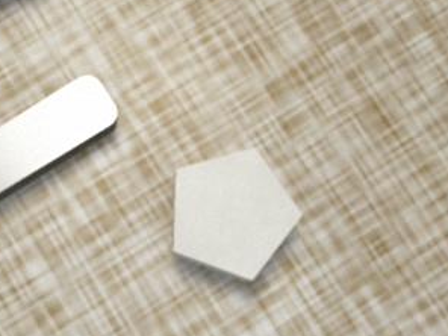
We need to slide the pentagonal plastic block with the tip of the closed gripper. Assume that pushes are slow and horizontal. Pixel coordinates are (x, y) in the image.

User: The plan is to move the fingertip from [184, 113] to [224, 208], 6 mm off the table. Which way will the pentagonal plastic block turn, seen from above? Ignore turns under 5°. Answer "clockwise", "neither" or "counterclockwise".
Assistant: neither
